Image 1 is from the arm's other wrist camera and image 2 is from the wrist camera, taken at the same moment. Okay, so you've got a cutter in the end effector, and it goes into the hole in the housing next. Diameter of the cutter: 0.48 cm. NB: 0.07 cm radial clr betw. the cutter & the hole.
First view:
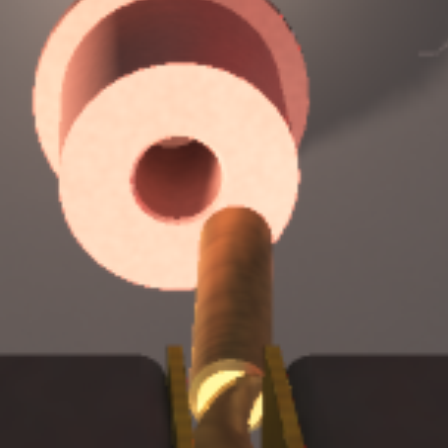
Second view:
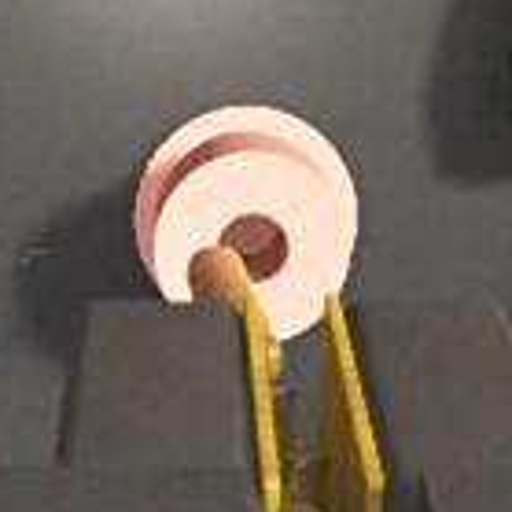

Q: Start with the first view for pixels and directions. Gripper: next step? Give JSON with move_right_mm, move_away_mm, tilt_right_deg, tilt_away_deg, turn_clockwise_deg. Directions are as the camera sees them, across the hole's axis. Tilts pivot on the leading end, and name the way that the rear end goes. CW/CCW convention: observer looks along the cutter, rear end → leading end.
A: {"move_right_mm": -3.4, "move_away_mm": -0.6, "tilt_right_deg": 4, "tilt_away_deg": 3, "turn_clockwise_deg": 0}
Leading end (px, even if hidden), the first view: (236, 237)
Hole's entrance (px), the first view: (178, 179)
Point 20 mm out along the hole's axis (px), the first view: (190, 306)
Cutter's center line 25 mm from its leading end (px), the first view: (230, 403)
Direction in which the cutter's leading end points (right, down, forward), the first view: [0.07, -0.48, 0.87]
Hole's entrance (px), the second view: (251, 250)
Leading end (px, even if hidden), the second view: (214, 271)
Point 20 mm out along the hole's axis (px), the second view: (262, 301)
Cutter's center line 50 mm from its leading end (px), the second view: (299, 495)
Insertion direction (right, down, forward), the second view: [0.00, -0.29, 0.96]
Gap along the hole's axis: 0.0095 m
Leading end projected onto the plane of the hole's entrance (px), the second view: (211, 249)
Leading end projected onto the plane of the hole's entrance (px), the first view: (227, 181)

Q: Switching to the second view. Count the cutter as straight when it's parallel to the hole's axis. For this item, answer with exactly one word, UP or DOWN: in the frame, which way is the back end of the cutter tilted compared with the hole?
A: DOWN
